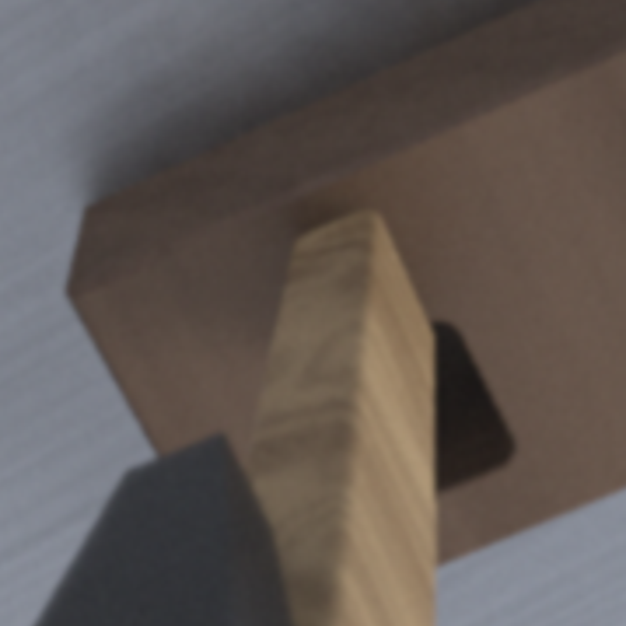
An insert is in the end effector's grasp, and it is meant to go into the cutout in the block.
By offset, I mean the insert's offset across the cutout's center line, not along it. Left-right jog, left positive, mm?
-4.6 mm
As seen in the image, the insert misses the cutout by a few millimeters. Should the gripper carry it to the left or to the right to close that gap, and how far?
To the right, 4.6 mm
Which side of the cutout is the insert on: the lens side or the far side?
the lens side
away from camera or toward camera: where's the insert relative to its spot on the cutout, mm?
toward camera, 10.9 mm
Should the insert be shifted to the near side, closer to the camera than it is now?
No
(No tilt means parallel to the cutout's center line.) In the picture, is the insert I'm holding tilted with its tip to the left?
No
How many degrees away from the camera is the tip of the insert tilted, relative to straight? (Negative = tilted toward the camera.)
8°
